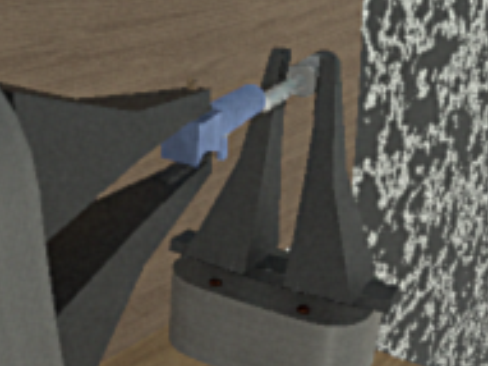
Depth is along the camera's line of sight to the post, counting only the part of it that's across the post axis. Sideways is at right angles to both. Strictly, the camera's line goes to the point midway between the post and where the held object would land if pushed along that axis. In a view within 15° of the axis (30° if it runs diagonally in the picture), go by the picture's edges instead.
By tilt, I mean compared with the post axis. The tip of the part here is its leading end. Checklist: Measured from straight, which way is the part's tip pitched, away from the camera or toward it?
The tip is pitched 1.8° away from the camera.

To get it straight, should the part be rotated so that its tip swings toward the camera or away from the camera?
Toward the camera

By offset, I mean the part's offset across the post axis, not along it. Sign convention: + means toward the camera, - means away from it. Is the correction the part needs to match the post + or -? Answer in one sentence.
The correction is +.

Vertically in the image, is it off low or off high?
High

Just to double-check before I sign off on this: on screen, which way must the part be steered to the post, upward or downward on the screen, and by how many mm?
Downward, 3 mm
